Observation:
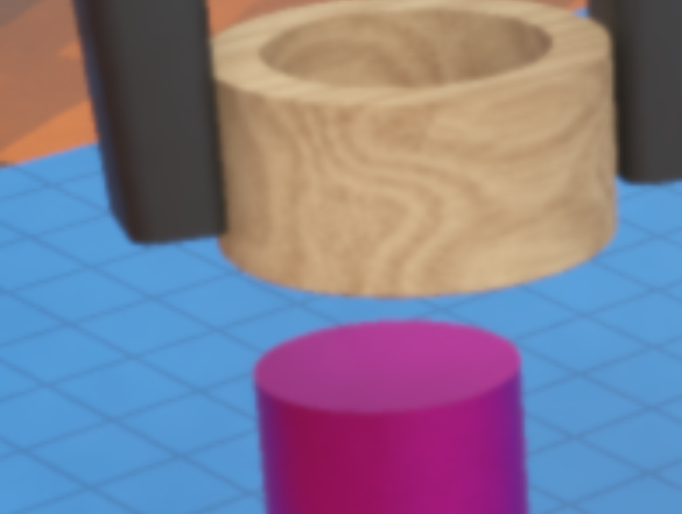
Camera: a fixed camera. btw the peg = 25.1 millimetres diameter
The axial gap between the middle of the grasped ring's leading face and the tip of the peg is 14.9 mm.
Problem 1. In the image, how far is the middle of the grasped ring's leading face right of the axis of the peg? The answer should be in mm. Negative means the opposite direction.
3.7
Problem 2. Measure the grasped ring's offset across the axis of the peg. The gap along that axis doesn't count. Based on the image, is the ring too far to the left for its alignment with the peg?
No
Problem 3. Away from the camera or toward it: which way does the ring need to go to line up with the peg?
away
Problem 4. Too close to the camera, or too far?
Too close.
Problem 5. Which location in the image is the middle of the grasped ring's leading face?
(419, 233)
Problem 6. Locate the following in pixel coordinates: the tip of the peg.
(387, 364)
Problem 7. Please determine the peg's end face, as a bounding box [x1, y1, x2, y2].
[253, 320, 520, 411]
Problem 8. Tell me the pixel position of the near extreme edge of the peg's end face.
(390, 411)
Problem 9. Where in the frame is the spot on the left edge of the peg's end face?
(253, 371)
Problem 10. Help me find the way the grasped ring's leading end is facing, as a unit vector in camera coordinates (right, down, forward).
[0.00, 0.91, 0.42]
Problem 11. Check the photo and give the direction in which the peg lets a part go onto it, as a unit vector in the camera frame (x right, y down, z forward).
[0.00, 0.91, 0.42]
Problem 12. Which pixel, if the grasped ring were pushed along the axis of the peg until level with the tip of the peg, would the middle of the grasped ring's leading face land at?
(429, 386)
